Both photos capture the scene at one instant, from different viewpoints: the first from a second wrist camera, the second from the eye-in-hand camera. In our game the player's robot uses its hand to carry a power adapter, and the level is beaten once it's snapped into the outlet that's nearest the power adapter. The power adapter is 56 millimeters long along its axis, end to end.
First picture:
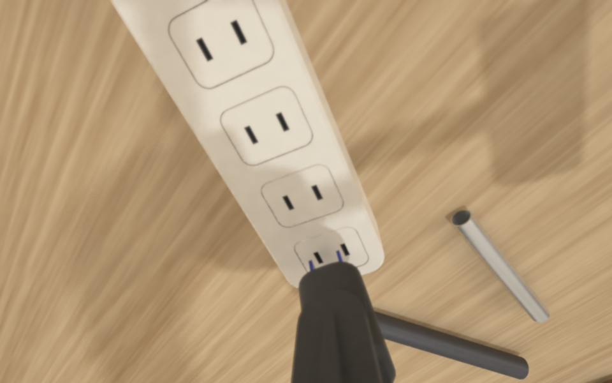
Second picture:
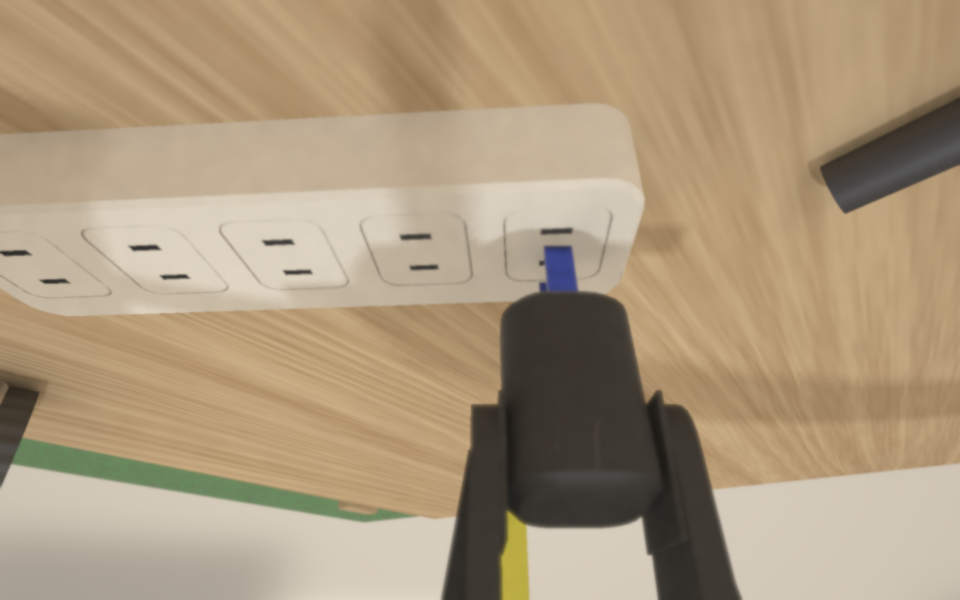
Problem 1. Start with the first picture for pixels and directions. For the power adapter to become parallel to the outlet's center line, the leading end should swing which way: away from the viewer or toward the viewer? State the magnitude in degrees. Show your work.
If it were straight, the power adapter would be seen about 42° from end-on
It's seen about 40° from end-on
Its back end leans 42 - 40 = 2° toward the viewer, so its leading end points away from the viewer
Answer: toward, 2°
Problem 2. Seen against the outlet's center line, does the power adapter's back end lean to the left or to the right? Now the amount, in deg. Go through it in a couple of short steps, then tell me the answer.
Leading end at (325, 260)
10 mm back along its center line: (329, 275)
If it were straight, that would be at (326, 276)
The difference has a component of 3.4 px to the right
At about 2.42 px/mm, that's 3.4 / 2.42 = 1.4 mm
Its back end leans asin(1.4 / 10) = 8° that way, so its leading end points to the left
Answer: right, 8°
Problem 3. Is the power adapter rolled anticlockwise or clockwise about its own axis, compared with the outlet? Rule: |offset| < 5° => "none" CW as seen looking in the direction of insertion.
none
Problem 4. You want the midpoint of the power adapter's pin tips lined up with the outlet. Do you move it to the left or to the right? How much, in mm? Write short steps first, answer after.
Leading end at (325, 260), outlet at (331, 253)
Gap along the axis ≈ 3.2 mm
Pushed straight in, it lands at (325, 255)
Its miss has a component of 5.9 px to the left
Scale that way ≈ 2.25 px/mm
Offset = 5.9 / 2.25 = 2.6 mm
Answer: right, 2.6 mm
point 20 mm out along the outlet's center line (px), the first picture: (333, 287)
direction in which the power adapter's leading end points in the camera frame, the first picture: [-0.10, -0.47, 0.88]
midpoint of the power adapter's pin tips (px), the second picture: (554, 265)
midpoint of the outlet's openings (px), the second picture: (555, 247)
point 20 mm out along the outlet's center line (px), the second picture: (561, 323)
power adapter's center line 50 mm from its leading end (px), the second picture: (578, 474)
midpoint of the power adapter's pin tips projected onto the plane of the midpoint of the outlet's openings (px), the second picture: (553, 254)
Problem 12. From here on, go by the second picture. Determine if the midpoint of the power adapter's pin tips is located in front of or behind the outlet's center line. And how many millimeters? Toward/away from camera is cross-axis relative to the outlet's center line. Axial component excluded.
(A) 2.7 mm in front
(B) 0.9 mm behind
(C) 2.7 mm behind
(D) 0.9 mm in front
C
